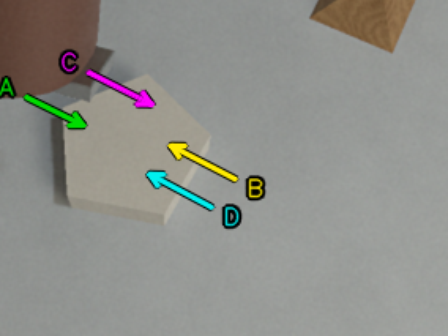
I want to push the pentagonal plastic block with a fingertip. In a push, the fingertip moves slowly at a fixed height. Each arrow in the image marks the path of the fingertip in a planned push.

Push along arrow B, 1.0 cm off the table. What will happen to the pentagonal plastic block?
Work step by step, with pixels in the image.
The push goes from (235, 179) to (170, 145).
In the image, it goes mostly left.
The center of mass is at (131, 150).
The push's line passes above the center of mass.
Pushing left, above the center of mass, turns it counterclockwise.
Answer: It slides, and turns counterclockwise by about 20° (seen from above).
